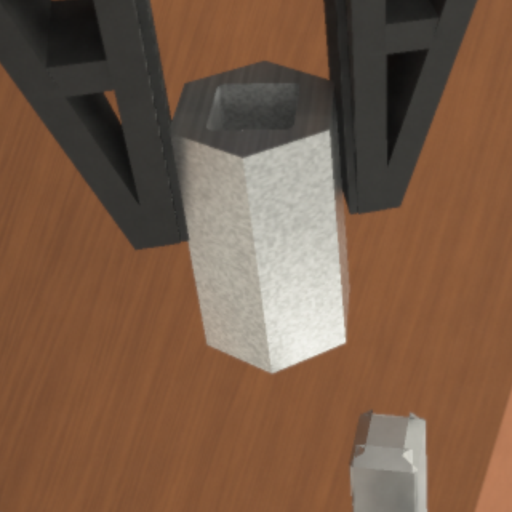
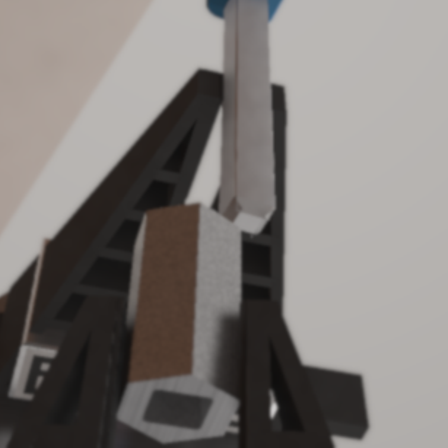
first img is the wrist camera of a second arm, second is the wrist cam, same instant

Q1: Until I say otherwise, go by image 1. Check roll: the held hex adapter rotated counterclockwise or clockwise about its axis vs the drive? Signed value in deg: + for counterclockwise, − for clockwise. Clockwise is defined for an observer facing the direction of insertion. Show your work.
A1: Across its leading end, its midline runs from [213, 318] to [347, 316]
Matched to the drive, that would run from [215, 312] to [346, 323]
So it's rolled about 8° counterclockwise
Final answer: 8
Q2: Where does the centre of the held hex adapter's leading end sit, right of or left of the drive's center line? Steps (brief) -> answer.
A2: Leading end at [280, 317], drive at [387, 431]
Gap along the axis ≈ 8.8 mm
Pushed straight on, it lands at [288, 383]
Its miss has a component of 94.1 px left
Scale that way ≈ 10.67 px/mm
Offset = 94.1 / 10.67 = 8.8 mm
Final answer: left
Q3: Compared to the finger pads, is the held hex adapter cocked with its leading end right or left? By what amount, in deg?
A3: 0°
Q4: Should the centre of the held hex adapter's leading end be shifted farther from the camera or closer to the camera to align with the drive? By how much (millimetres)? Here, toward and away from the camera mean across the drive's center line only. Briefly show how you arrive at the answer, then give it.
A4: Image 1: leading end at [280, 317], drive at [387, 431]
Image 2: leading end at [187, 235], drive at [246, 222]
Let g be the gap along the axis, d the offset away from image 1's camera, and s the offset to the right in image 1
s ≈ -8.8 mm
In image 1 it looks 10.7 mm out along the axis: 0.64 g + 0.76 d + 0.05 s = 10.7
In image 2 it looks 1.6 mm out along the axis: 0.78 g - 0.62 d + 0.09 s = 1.6
Solving: g = 8.8 mm, d = 7.2 mm
Final answer: closer, 7.2 mm
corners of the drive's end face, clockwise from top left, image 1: [364, 407], [418, 412], [411, 457], [354, 451]
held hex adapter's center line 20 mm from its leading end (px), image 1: [258, 138]
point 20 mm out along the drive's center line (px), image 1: [379, 268]
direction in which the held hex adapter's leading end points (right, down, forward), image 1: [0.01, 0.81, 0.58]
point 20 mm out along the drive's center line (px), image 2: [247, 354]
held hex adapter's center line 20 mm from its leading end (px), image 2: [178, 382]
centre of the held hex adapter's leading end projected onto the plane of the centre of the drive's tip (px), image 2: [190, 182]
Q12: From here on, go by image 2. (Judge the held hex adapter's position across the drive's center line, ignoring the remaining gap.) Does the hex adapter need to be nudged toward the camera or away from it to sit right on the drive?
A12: Away from it
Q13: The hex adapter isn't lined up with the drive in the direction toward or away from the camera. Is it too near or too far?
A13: Too near
